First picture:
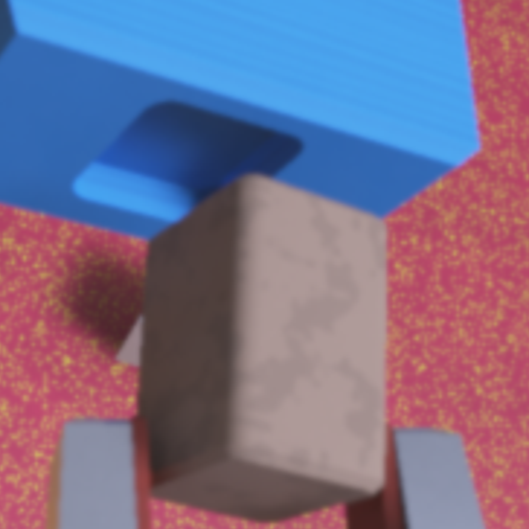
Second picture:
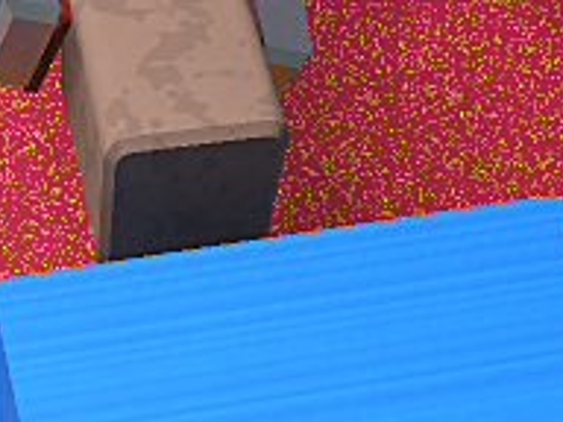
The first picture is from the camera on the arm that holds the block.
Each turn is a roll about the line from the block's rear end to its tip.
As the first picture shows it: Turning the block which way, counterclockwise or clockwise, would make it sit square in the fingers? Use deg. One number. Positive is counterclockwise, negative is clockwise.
21.8
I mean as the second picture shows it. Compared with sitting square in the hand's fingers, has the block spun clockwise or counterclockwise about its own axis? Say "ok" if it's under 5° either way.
counterclockwise
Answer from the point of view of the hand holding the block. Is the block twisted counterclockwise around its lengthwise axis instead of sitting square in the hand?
no
